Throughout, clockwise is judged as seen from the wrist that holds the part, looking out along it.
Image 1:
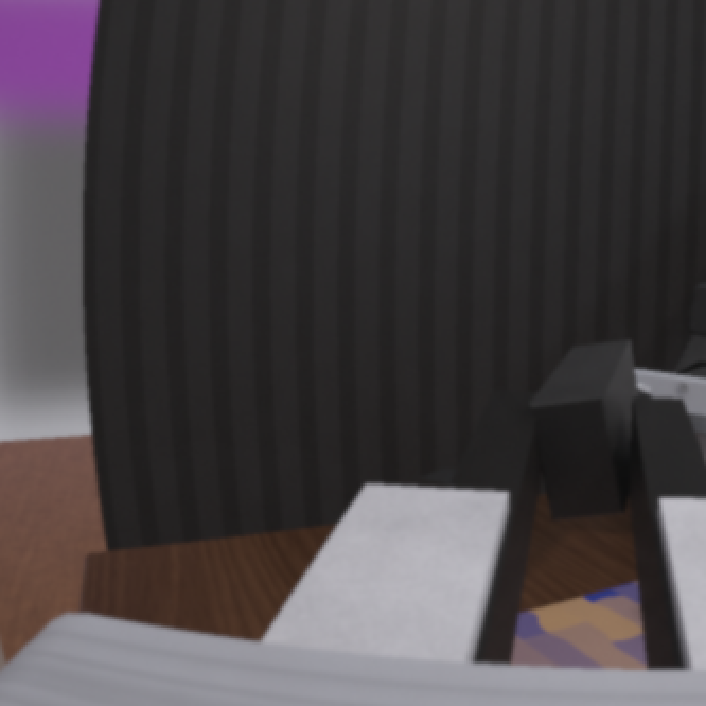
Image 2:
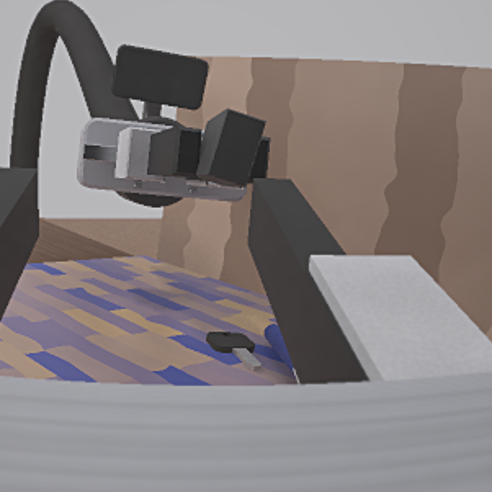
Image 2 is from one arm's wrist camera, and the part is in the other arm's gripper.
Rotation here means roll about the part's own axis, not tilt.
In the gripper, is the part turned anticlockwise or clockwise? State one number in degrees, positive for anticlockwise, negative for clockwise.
12
